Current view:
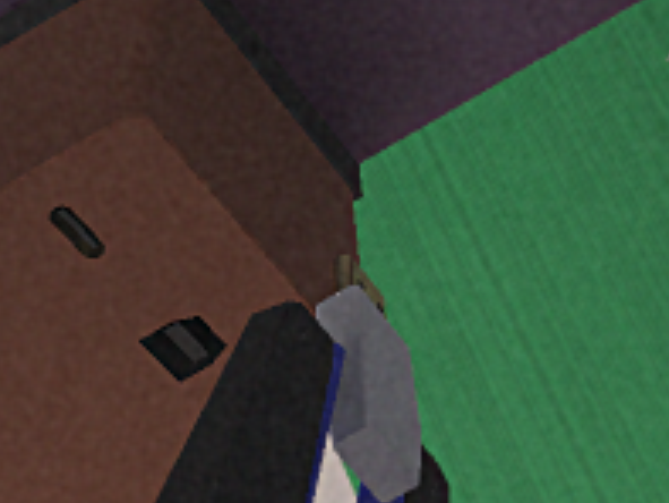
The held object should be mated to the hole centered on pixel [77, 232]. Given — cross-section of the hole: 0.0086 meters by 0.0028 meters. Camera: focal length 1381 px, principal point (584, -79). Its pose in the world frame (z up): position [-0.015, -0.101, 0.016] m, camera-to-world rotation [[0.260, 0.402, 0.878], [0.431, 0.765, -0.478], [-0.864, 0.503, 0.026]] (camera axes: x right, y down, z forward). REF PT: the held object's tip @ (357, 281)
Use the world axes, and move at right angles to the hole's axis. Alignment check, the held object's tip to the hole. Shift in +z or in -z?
+z

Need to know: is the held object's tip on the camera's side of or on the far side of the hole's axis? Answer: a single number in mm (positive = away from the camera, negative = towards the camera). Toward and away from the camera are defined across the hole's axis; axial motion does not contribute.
-10.8

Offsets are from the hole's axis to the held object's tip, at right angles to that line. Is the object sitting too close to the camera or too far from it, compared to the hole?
Too close

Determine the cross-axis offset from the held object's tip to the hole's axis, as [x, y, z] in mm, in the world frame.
[-7.5, -5.1, 30.7]

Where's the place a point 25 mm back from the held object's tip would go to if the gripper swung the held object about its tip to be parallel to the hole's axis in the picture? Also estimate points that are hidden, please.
(377, 463)

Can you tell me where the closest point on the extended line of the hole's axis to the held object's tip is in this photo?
(51, 374)

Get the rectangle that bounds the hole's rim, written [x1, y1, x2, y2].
[48, 206, 105, 258]

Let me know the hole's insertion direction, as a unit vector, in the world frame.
[0.56, -0.83, 0.00]

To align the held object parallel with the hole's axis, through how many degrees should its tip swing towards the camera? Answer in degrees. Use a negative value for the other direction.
0

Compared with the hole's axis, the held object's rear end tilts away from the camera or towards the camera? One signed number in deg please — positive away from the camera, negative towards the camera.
0

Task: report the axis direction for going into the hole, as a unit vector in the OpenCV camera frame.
[-0.21, -0.41, 0.89]

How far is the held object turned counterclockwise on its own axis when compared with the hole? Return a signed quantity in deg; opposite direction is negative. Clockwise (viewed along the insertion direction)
-1

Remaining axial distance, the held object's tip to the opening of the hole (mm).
23.7 mm

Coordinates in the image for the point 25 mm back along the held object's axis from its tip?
(376, 462)

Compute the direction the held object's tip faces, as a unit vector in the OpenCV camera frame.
[-0.21, -0.41, 0.89]

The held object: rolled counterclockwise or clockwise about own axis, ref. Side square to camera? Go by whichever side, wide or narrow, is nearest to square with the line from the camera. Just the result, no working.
counterclockwise

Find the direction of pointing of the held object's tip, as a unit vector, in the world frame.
[0.56, -0.83, 0.00]
